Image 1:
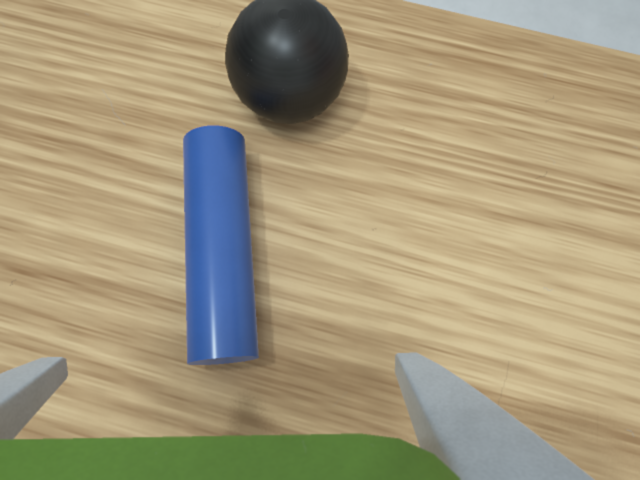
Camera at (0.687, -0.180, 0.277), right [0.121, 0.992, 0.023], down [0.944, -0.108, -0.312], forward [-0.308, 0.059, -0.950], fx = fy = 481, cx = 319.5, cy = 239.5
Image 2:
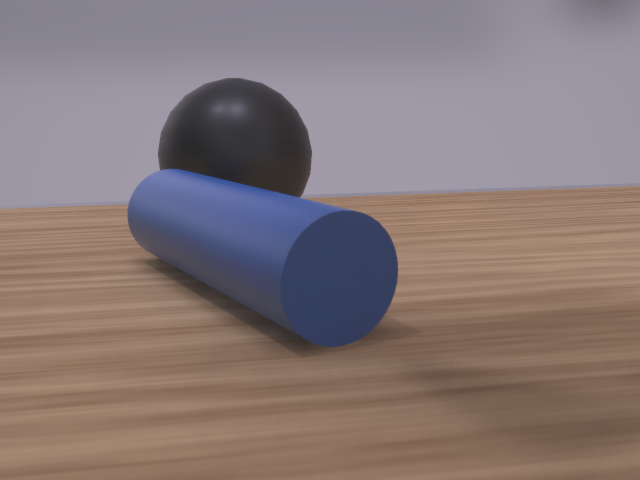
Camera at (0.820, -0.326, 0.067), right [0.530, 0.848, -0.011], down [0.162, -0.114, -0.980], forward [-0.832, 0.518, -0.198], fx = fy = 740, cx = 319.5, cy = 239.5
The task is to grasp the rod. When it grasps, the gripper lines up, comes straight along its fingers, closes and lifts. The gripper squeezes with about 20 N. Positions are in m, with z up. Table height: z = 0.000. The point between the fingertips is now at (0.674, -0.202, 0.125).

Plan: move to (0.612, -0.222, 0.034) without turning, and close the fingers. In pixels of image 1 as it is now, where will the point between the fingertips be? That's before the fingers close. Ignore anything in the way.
(212, 259)

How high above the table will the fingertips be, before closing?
0.034 m

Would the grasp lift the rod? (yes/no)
no
